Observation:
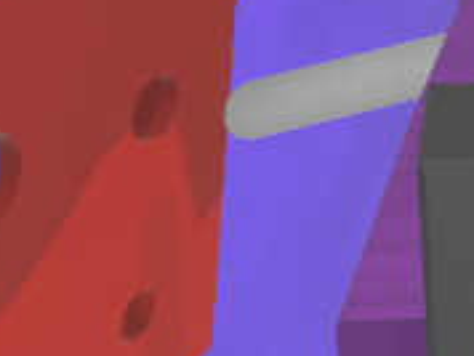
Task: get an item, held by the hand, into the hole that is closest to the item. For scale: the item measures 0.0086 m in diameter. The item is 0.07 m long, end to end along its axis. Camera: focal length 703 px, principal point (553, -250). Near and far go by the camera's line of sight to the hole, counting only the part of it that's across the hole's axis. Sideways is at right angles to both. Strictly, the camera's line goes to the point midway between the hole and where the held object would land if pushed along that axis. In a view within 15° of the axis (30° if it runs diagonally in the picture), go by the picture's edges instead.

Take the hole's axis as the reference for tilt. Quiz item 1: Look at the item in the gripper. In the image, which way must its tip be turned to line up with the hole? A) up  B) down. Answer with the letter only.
A
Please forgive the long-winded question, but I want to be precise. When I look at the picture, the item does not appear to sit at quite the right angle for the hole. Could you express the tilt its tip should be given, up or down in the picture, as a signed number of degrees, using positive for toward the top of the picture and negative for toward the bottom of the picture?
+16.7°
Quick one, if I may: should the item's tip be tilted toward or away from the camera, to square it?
Away
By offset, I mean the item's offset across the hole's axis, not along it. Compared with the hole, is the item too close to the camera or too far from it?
Too far
